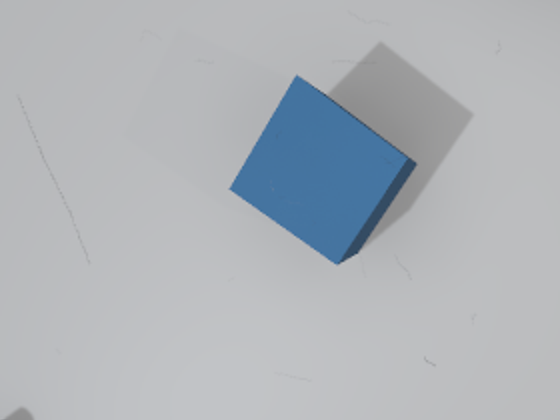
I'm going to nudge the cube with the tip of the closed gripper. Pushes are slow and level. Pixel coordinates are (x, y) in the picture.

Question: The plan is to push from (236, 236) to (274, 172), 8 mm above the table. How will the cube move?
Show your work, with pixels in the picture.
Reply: In the picture, it goes mostly up.
The center of mass is at (331, 175). Projected to the push's height, it's at (338, 176).
The push's line passes left of the center of mass.
Pushing up, left of the center of mass, turns it clockwise.
Answer: It slides, and turns clockwise by about 25° (seen from above).
